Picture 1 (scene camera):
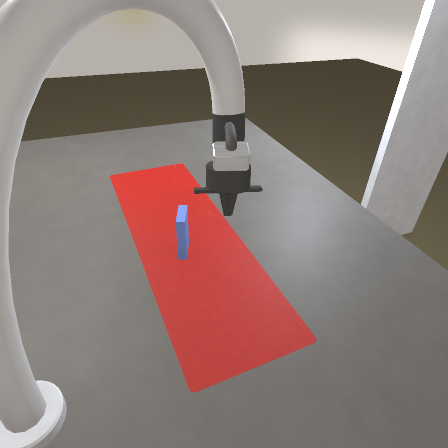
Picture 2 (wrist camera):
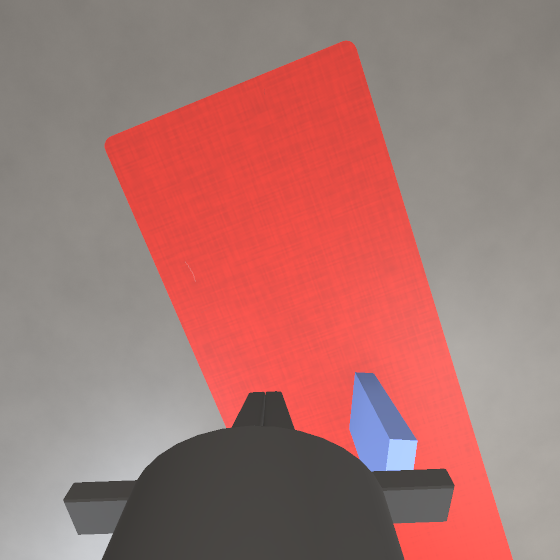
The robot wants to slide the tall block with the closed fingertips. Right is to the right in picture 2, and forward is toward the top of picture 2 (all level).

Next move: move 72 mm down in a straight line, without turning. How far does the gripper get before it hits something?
All the way
